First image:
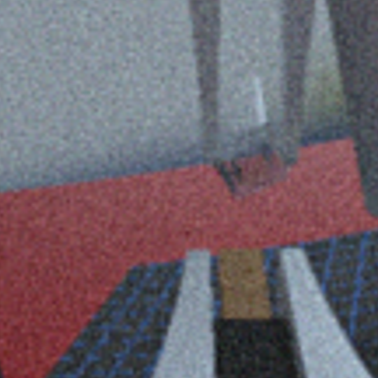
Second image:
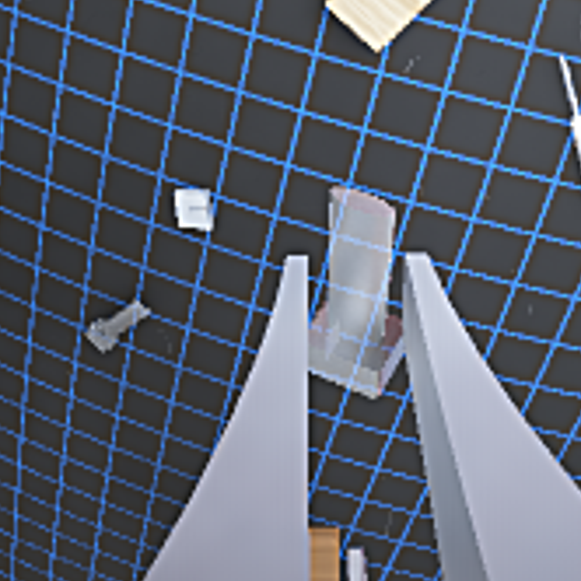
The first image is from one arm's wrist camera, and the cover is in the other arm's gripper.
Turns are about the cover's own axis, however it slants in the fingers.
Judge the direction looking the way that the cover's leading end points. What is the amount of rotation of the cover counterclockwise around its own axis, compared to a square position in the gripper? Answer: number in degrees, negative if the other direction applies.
-28
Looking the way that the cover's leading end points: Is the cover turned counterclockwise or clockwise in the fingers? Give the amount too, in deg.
Clockwise, 28 degrees
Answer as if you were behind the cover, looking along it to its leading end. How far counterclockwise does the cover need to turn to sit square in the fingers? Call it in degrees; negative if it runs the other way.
28
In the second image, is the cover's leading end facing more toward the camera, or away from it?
Away
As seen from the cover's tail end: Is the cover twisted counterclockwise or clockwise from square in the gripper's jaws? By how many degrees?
Clockwise, 28 degrees
